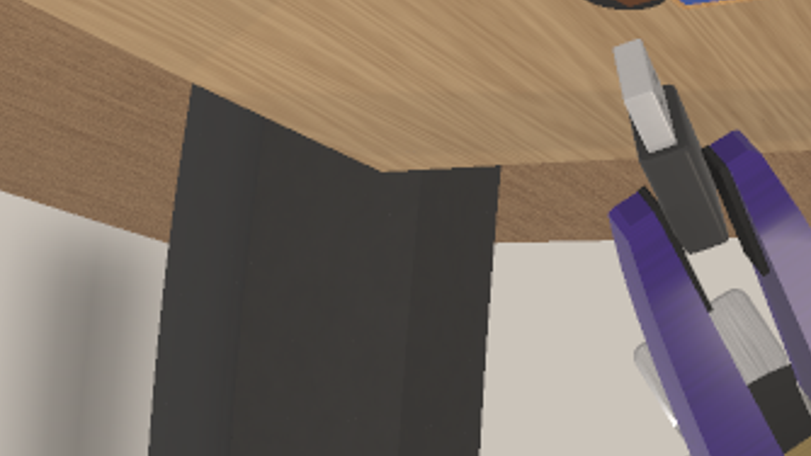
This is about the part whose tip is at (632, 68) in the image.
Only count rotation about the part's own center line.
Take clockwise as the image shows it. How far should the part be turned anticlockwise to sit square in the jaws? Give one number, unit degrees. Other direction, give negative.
19
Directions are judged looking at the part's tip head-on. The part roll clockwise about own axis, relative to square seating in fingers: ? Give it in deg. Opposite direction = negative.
19
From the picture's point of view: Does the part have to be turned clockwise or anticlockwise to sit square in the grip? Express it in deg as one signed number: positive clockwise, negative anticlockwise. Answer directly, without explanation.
-19
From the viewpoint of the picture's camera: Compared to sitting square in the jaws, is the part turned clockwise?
yes
